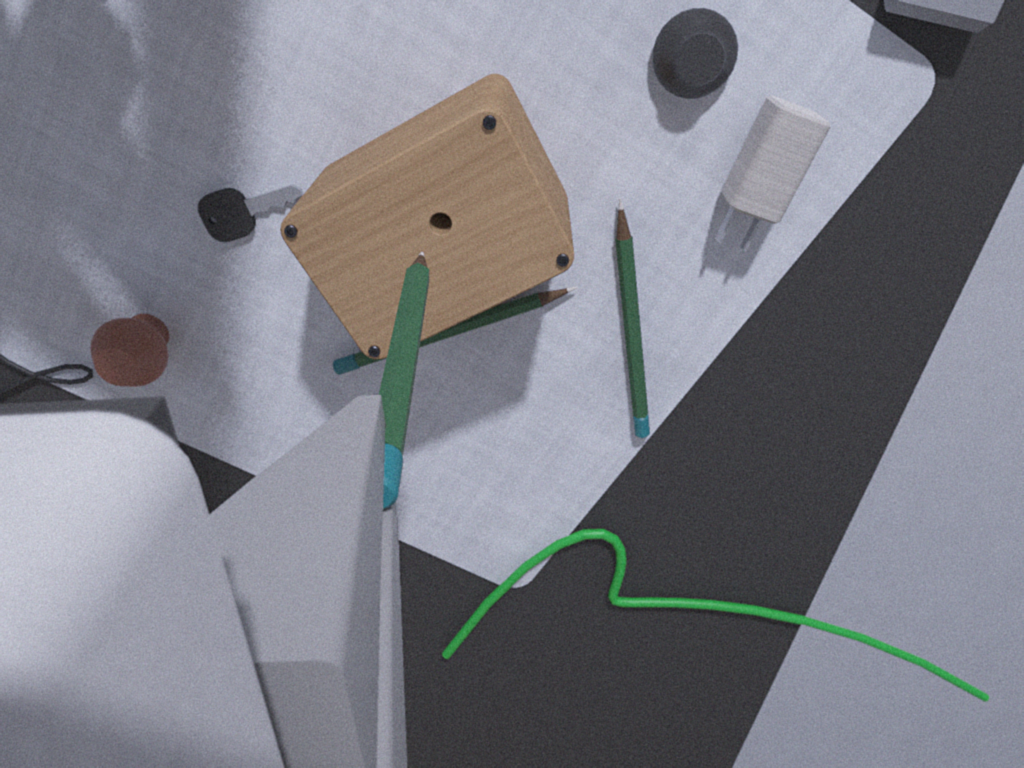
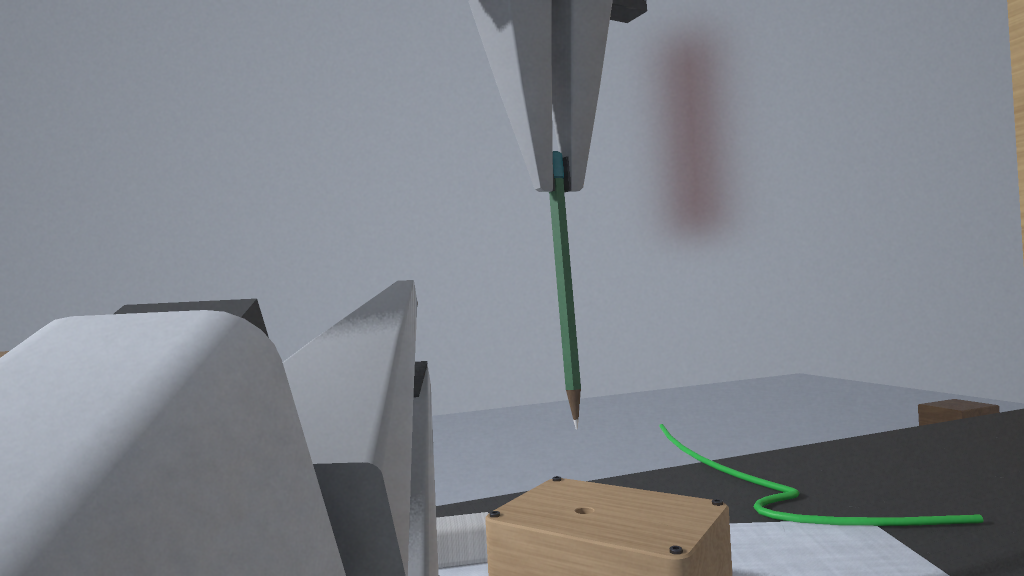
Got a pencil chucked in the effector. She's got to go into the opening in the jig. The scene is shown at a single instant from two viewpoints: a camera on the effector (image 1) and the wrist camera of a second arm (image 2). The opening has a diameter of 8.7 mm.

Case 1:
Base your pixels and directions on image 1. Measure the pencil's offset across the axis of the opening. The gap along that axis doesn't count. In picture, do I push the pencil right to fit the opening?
Yes
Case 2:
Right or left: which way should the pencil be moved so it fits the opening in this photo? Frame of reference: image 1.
right
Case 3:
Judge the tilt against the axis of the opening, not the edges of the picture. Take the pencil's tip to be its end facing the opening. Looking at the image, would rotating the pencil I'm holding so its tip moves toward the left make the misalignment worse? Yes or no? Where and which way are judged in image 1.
Yes
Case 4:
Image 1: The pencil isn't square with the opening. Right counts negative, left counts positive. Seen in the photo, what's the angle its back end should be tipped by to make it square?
2.7°
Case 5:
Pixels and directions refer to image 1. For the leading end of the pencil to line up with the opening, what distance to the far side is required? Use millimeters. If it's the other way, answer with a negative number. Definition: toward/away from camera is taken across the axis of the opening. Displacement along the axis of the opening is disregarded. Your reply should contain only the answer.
3
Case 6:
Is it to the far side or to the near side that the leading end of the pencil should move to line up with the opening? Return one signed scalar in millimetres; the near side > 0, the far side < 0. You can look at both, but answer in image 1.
-3
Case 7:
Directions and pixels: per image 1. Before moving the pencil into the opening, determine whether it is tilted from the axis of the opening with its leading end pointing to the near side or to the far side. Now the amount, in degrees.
1.2 degrees to the far side
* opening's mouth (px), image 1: [440, 223]
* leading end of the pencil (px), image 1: [422, 253]
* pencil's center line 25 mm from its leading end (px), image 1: [416, 282]
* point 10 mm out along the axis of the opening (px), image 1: [437, 232]
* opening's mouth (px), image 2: [584, 510]
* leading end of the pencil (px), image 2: [576, 429]
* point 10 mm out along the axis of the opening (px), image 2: [583, 489]
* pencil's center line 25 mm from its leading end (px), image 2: [572, 375]
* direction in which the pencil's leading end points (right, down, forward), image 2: [0.08, 1.00, -0.06]
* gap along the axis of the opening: 39 mm
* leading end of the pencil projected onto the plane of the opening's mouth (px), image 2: [581, 513]
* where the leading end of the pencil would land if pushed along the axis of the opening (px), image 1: [434, 215]
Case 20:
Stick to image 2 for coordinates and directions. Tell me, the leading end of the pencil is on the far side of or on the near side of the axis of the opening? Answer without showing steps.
near side
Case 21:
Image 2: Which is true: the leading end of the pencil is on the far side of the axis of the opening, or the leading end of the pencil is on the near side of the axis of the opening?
near side
